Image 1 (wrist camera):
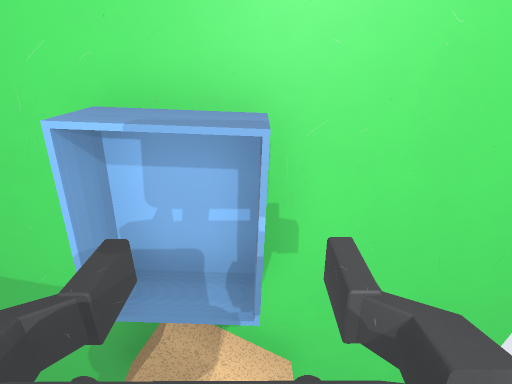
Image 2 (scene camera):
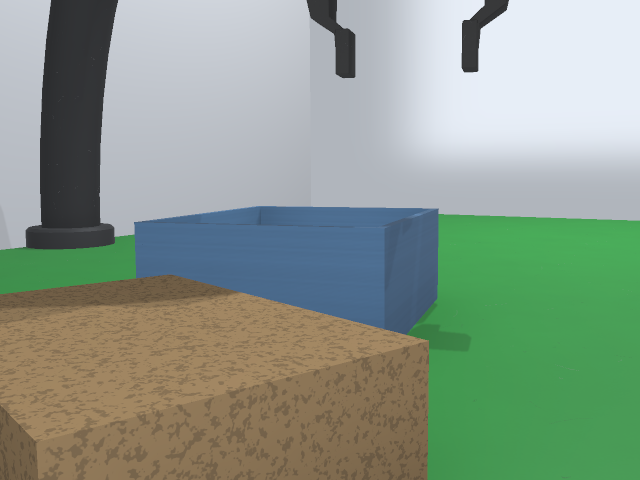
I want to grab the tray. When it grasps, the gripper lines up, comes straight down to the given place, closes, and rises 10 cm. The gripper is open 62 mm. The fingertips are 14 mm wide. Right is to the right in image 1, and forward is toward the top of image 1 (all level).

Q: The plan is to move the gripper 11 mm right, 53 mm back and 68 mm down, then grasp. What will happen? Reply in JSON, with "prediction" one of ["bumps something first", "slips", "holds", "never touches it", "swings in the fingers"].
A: {"prediction": "never touches it"}

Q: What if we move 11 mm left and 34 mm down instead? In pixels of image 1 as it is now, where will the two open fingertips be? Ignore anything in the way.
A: (137, 213) and (282, 211)

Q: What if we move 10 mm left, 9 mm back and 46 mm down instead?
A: (152, 218) and (282, 217)

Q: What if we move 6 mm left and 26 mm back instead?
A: (128, 321) and (301, 320)

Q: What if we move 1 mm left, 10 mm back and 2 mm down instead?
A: (137, 282) and (317, 281)

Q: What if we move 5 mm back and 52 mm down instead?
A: (175, 205) and (302, 204)

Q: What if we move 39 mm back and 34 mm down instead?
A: (173, 286) and (303, 285)

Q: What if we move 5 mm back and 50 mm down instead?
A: (174, 207) and (302, 205)
